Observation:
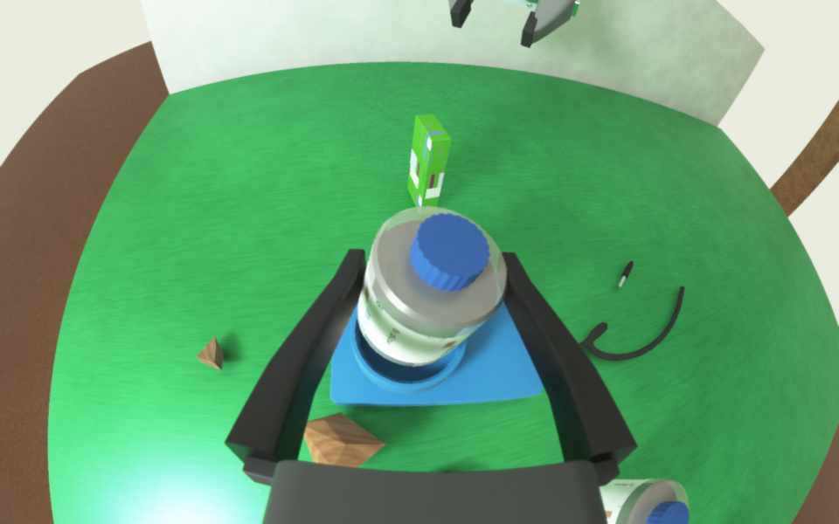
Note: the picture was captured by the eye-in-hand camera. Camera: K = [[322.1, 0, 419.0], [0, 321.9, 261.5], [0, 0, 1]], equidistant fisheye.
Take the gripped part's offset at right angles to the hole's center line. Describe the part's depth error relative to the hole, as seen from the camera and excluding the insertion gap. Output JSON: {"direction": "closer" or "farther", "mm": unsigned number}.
{"direction": "farther", "mm": 5.2}
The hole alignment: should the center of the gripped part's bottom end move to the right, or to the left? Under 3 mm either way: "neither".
neither
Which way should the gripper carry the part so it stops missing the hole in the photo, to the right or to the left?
It should carry it to the right.
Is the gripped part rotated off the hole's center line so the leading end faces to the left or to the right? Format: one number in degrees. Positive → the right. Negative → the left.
-9
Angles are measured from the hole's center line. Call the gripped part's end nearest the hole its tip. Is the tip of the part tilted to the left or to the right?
The tip is tilted to the left.
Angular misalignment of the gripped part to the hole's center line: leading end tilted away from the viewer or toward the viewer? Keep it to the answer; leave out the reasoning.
Toward
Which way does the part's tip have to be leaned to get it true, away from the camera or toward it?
Away
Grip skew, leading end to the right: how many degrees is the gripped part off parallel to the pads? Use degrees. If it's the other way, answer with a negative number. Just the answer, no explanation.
-15
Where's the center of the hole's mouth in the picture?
[409, 330]
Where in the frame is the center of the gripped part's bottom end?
[410, 315]
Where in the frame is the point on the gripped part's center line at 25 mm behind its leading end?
[421, 298]
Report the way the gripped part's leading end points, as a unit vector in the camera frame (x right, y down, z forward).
[-0.26, 0.52, 0.81]
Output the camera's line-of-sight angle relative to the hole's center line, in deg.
20°
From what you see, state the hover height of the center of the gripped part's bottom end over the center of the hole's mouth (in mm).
10.8 mm
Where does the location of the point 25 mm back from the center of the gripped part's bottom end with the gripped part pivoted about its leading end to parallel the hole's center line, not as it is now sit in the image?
[413, 298]
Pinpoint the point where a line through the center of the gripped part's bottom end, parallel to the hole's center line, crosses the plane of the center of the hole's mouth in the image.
[408, 322]
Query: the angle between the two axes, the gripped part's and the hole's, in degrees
9°
